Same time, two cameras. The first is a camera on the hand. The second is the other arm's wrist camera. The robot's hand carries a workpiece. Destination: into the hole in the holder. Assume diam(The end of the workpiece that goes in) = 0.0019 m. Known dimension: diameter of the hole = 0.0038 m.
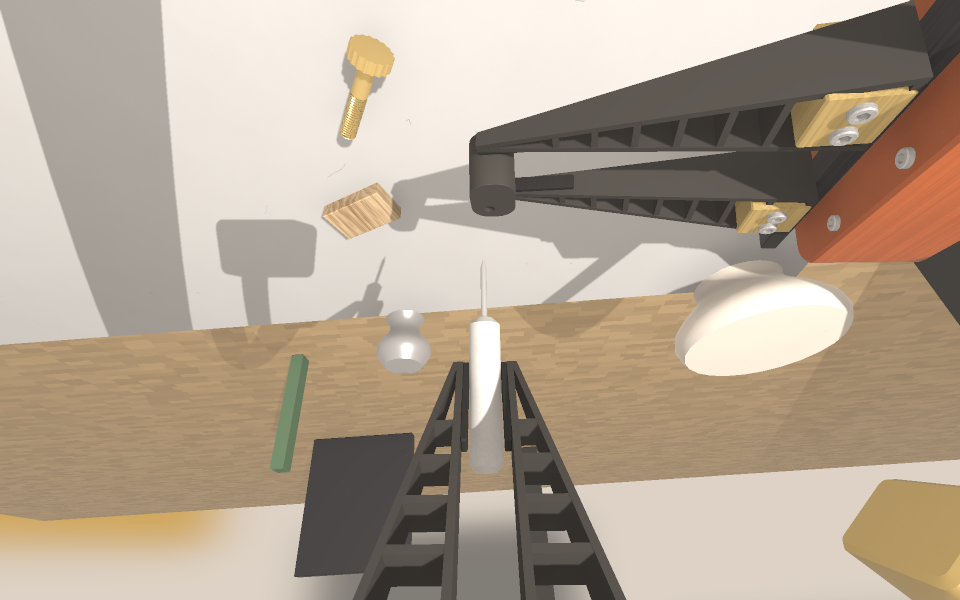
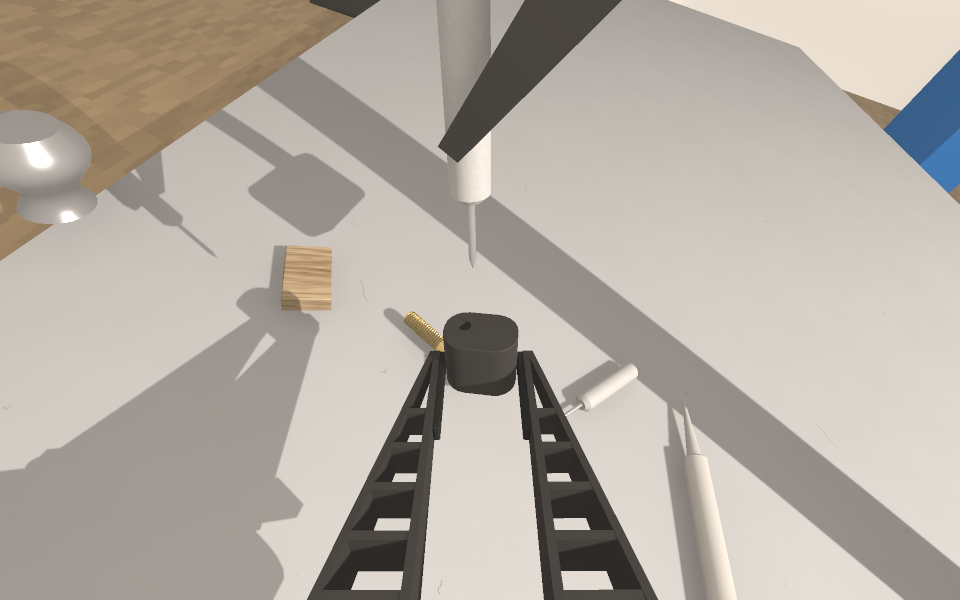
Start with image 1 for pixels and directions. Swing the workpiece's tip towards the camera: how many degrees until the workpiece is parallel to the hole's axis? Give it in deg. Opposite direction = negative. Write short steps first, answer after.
If it were straight, the workpiece would be seen about 68° from end-on
It's seen about 68° from end-on
Its rear end leans 68 - 68 = 0°
Final answer: 0
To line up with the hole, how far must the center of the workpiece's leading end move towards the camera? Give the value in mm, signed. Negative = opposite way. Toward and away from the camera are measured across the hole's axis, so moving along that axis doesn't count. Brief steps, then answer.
Image 1: tip at (483, 259), hole at (489, 209)
Image 2: tip at (473, 267), hole at (464, 325)
Let g be the gap along the axis, d the offset away from image 1's camera, and s the offset to the right in image 1
s ≈ -2.2 mm
In image 1 it looks 15.9 mm out along the axis: 0.88 g + 0.48 d = 15.9
In image 2 it looks 3.1 mm across the axis (right is positive): -0.96 d - 0.27 s = 3.1
Solving: g = 19.5 mm, d = -2.6 mm
Final answer: -2.6
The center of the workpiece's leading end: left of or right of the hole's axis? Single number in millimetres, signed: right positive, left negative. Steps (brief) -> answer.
Tip at (483, 259), hole at (489, 209)
Gap along the axis ≈ 19.4 mm
Pushed straight in, it lands at (482, 205)
Its miss has a component of 6.7 px left
Scale that way ≈ 2.96 px/mm
Offset = 6.7 / 2.96 = 2.3 mm
Final answer: -2.3
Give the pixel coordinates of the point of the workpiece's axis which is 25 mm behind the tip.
(484, 335)
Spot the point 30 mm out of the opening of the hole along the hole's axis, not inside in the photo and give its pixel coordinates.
(490, 292)
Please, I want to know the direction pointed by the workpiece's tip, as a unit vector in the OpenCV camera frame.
[-0.01, -0.96, 0.29]
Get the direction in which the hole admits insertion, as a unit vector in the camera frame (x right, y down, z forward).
[-0.01, -0.96, 0.29]
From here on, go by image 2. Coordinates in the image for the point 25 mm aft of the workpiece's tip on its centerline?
(469, 178)
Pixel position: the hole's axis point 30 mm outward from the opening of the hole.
(459, 237)
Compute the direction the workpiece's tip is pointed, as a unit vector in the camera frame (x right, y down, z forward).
[0.02, 0.75, 0.66]
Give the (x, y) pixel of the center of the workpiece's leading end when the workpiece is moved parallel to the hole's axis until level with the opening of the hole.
(474, 321)
